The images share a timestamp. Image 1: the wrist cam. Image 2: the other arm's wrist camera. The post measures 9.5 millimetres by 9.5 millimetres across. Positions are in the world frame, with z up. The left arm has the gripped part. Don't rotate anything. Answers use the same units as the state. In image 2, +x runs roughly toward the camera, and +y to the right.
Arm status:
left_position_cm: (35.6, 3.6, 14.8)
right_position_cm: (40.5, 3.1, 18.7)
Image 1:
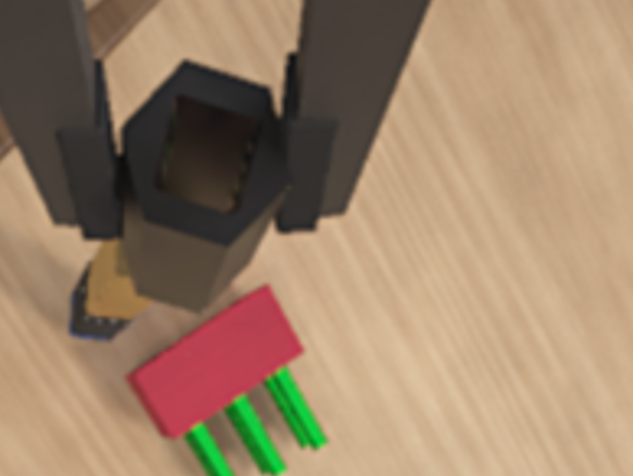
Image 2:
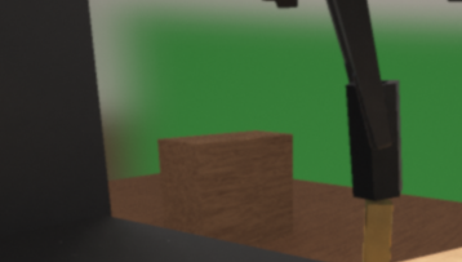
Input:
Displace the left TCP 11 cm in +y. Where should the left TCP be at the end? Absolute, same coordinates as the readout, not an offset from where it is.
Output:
(35.6, 14.6, 14.8)
